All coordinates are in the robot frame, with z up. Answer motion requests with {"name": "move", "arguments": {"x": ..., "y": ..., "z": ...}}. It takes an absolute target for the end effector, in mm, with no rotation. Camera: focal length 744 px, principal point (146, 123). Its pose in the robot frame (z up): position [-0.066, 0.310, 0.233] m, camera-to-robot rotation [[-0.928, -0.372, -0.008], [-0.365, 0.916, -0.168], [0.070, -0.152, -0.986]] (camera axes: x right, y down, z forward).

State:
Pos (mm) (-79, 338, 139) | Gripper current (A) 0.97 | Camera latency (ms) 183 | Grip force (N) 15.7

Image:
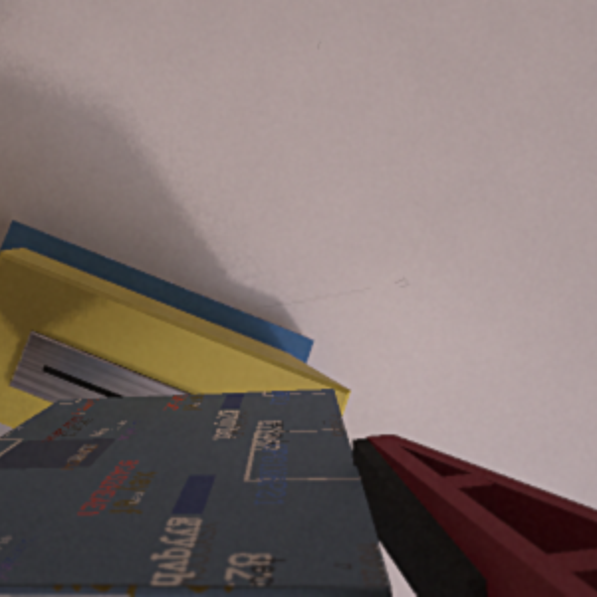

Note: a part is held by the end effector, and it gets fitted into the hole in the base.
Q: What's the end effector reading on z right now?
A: 139
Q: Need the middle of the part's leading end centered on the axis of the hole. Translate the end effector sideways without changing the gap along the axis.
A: {"name": "move", "arguments": {"x": -77, "y": 346, "z": 139}}
